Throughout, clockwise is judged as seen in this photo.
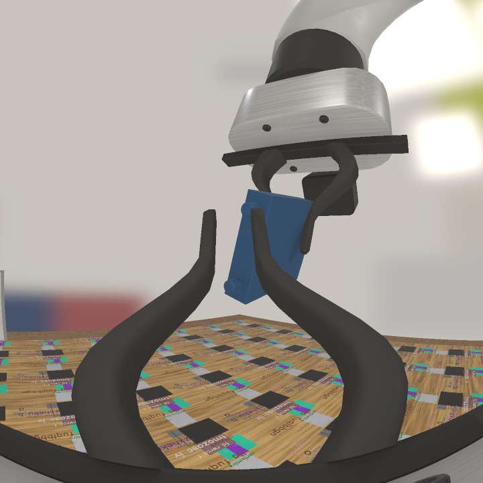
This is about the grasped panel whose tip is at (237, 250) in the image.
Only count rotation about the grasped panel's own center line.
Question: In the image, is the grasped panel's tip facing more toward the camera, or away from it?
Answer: Toward
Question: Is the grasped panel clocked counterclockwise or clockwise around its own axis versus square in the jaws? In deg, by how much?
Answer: Clockwise, 16°
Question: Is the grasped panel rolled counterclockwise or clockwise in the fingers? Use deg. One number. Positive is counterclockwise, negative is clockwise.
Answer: -16
